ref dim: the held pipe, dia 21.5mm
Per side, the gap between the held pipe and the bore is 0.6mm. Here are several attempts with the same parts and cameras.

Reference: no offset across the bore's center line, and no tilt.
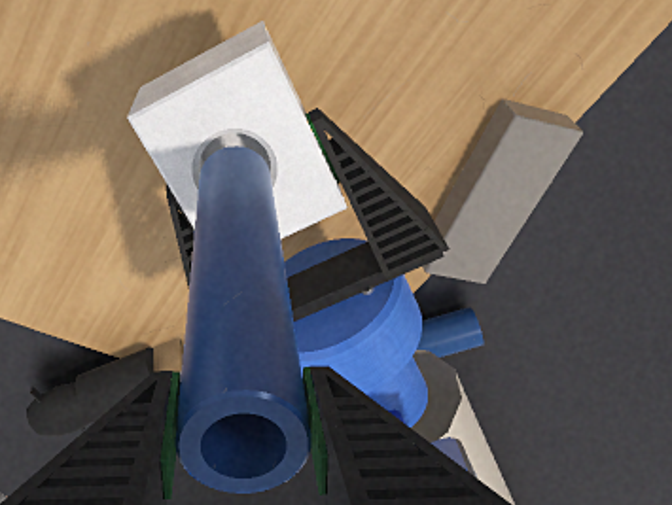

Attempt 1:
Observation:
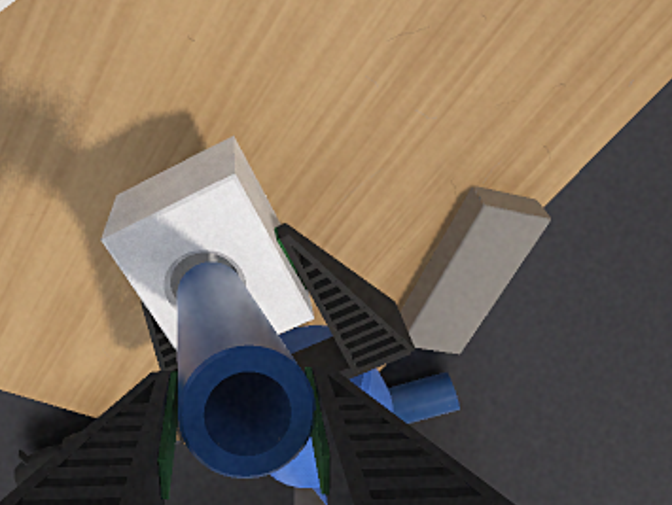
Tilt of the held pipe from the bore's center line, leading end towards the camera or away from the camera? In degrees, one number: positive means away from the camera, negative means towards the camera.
21
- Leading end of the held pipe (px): [211, 295]
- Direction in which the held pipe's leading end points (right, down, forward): [-0.08, -0.15, 0.98]
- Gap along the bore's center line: 0.56 cm

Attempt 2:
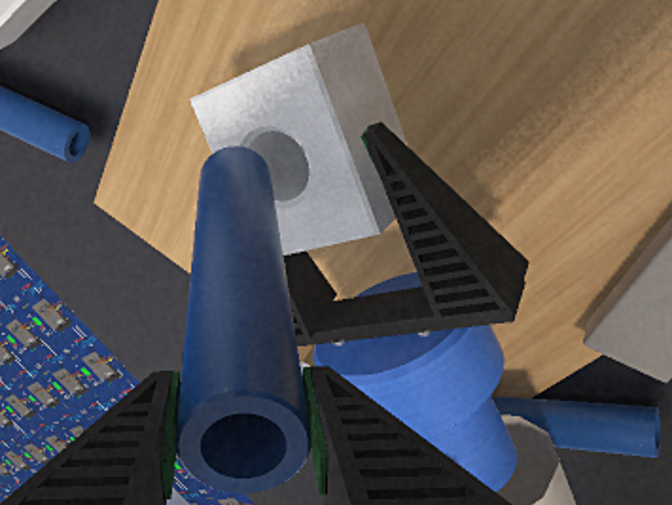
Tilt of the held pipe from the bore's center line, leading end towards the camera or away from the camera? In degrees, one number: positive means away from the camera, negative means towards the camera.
29
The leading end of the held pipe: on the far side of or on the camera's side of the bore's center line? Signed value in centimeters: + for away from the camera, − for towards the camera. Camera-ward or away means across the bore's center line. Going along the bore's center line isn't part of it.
0.46
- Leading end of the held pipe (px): [235, 180]
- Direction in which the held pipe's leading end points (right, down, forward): [-0.01, -0.50, 0.87]
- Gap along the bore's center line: 1.35 cm

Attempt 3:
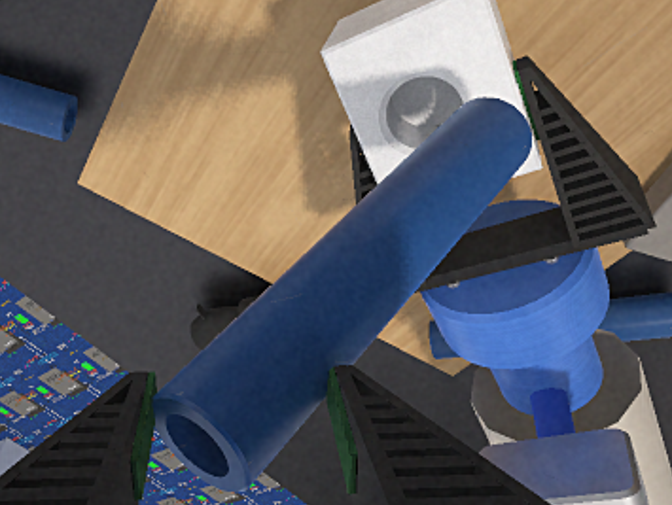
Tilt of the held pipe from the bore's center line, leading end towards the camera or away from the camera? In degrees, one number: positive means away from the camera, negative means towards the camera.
-5
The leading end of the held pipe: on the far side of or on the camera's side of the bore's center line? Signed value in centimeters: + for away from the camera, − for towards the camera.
-0.48
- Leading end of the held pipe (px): [489, 137]
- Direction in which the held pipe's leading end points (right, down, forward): [0.62, -0.56, 0.55]
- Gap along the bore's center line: 2.82 cm

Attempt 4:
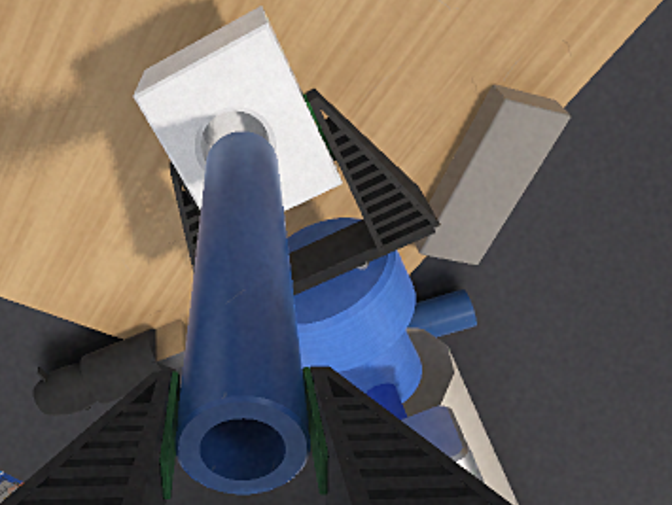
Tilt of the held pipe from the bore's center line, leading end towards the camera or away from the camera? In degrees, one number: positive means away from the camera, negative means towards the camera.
-3
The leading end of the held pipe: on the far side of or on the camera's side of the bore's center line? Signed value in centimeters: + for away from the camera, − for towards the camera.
-0.19
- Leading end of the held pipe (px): [242, 166]
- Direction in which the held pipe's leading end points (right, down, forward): [0.01, -0.54, 0.84]
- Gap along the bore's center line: 2.35 cm

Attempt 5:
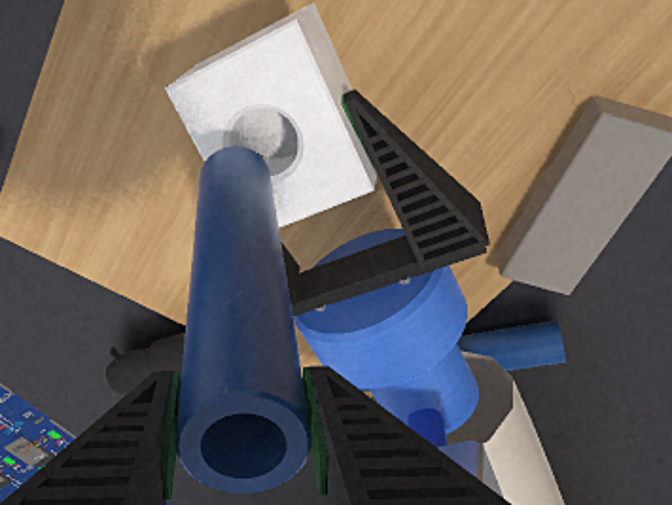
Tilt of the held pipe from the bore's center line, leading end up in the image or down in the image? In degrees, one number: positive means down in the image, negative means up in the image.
0
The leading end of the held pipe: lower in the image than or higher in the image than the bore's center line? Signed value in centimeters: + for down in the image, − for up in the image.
0.45
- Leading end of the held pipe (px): [235, 180]
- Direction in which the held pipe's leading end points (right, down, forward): [-0.01, -0.50, 0.87]
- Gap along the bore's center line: 2.14 cm

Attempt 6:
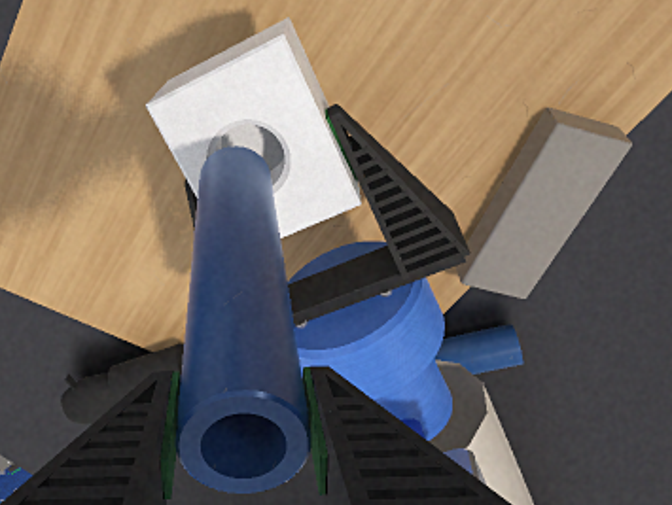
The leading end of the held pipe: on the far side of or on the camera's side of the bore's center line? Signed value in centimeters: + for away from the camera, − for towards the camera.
0.25
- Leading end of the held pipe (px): [235, 180]
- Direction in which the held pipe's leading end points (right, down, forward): [-0.01, -0.50, 0.87]
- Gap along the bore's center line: 1.31 cm
